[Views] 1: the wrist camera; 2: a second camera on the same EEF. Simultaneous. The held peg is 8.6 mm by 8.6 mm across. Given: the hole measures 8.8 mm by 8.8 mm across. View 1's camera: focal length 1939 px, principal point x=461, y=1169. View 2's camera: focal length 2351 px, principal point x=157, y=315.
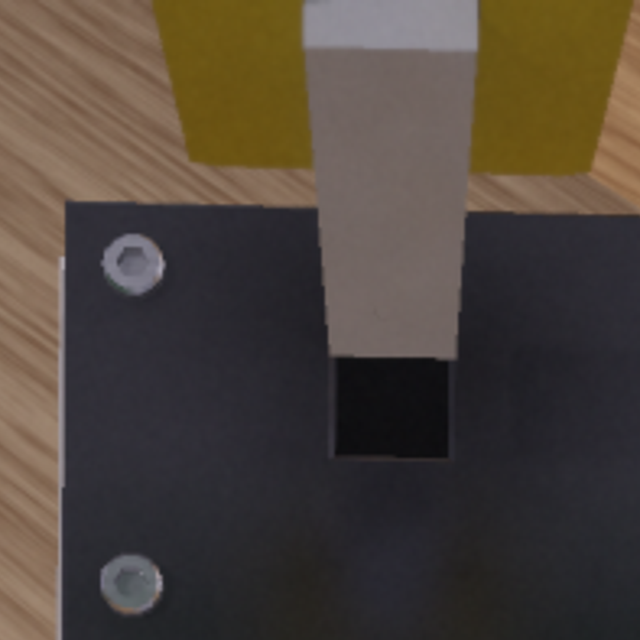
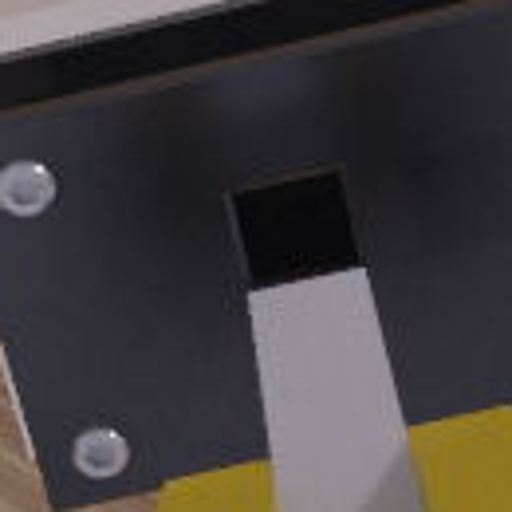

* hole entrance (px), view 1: x=392, y=397
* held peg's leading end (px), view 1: x=393, y=294
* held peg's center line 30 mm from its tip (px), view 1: x=391, y=35
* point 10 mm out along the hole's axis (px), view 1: x=392, y=341
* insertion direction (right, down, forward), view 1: [-0.04, 0.01, 1.00]
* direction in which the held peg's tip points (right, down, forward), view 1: [-0.03, 0.01, 1.00]
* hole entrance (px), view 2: x=296, y=233
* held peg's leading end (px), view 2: x=317, y=331
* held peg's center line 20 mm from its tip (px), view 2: x=345, y=469
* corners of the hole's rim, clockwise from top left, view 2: x=230, y=196, x=340, y=171, x=361, y=269, x=254, y=294
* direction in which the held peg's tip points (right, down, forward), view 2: [-0.03, -0.45, 0.90]
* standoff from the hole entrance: 17.4 mm
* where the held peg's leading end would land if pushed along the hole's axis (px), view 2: x=296, y=233
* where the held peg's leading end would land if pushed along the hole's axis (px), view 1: x=392, y=397
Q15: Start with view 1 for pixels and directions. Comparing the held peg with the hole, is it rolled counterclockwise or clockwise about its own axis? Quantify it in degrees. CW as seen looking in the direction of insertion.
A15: 0 degrees
